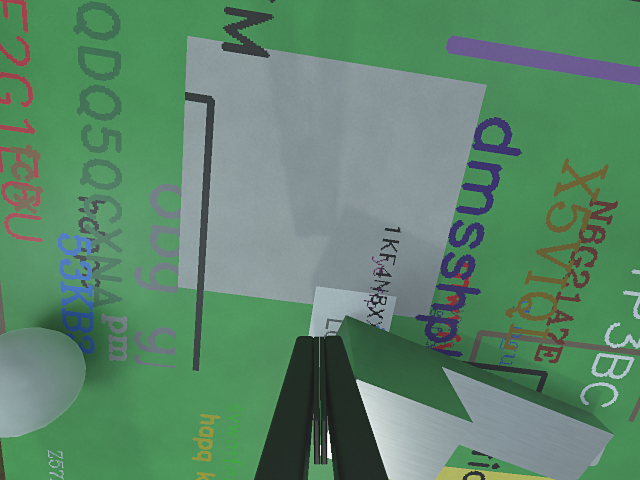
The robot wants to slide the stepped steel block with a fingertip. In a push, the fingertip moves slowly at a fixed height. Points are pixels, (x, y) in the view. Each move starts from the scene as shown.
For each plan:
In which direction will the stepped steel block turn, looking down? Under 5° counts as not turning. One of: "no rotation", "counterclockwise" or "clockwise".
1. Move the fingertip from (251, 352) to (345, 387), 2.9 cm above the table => no rotation
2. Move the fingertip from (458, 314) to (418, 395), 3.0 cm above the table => counterclockwise
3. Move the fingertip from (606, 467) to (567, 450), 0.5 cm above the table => no rotation
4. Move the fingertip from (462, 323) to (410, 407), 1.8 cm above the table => counterclockwise
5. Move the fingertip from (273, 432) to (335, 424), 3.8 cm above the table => no rotation
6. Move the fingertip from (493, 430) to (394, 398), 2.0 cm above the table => no rotation
